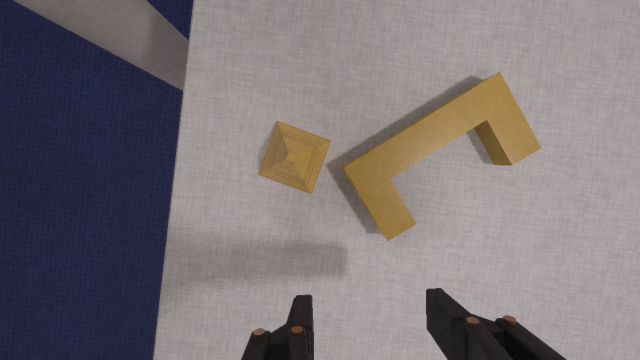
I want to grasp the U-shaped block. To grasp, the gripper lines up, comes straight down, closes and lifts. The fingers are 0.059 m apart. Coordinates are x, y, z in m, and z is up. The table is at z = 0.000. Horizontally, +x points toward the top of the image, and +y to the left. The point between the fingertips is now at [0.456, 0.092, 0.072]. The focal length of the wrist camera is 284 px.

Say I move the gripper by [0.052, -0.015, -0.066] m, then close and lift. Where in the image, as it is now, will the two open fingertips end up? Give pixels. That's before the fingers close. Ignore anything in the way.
[333, 198] and [412, 195]

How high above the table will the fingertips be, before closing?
0.006 m

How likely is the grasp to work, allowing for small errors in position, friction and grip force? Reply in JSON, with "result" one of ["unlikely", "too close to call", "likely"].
{"result": "likely"}
